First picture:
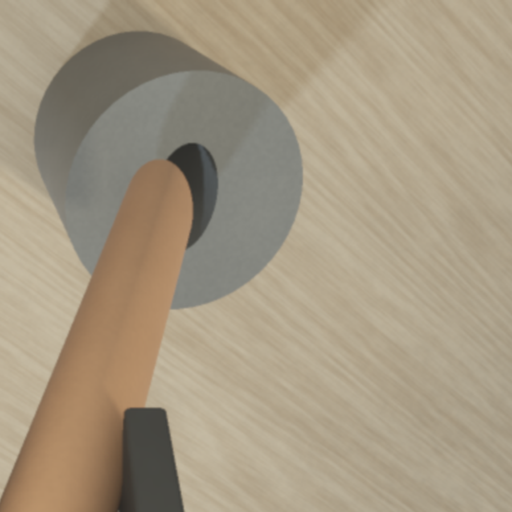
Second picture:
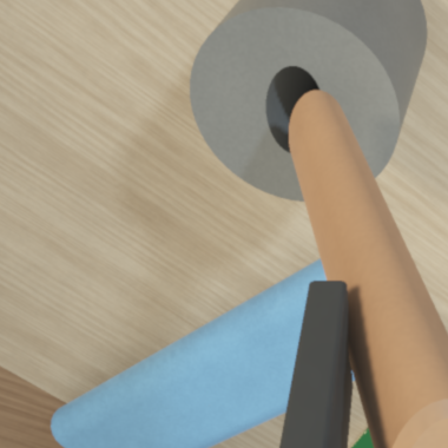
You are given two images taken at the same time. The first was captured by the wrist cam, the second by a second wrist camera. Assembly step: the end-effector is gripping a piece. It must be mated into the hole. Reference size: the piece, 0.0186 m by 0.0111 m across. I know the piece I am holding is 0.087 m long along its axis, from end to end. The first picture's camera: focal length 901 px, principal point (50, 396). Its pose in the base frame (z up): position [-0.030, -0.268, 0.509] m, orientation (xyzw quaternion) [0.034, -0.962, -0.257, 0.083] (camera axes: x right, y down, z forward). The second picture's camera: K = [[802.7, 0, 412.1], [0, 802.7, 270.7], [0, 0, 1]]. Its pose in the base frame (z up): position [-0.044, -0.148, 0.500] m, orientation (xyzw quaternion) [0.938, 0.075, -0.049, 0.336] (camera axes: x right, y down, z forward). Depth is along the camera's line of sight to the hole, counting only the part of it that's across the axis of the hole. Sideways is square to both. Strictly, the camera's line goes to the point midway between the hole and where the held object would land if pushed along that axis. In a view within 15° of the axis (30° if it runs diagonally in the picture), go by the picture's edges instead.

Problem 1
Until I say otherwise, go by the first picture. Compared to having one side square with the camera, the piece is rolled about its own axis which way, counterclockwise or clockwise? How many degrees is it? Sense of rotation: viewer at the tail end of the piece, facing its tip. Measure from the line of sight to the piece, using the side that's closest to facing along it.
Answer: counterclockwise, 13°
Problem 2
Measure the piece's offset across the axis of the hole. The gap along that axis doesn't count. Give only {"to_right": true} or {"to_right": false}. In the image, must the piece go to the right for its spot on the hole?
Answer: {"to_right": true}
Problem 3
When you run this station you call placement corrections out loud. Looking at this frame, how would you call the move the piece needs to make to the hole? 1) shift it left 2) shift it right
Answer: 2
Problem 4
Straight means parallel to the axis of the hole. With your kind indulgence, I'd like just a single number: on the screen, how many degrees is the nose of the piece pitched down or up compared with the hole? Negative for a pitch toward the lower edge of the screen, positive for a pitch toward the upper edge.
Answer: +7°
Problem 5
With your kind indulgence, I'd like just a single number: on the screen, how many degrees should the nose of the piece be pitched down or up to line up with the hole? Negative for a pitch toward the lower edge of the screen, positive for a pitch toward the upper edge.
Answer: -7°
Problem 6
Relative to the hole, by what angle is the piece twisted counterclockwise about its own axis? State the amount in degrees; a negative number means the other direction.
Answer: 7
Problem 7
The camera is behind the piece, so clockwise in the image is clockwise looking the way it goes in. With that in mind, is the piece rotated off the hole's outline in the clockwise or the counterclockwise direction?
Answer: It's rotated off in the counterclockwise direction.
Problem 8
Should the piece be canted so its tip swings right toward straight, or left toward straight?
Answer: Left
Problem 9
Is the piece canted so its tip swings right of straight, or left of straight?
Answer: Right
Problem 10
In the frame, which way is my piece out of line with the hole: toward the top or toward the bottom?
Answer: top
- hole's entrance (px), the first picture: (183, 199)
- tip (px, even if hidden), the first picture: (158, 211)
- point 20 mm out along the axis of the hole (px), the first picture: (219, 241)
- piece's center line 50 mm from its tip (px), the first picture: (97, 395)
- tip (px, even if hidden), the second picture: (318, 136)
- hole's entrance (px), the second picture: (295, 111)
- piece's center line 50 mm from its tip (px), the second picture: (370, 277)
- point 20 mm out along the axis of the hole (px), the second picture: (265, 166)
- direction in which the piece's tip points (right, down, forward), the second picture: [-0.24, -0.51, 0.83]
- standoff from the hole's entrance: 0.007 m
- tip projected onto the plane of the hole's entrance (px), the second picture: (327, 117)
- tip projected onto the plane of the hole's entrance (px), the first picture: (147, 197)
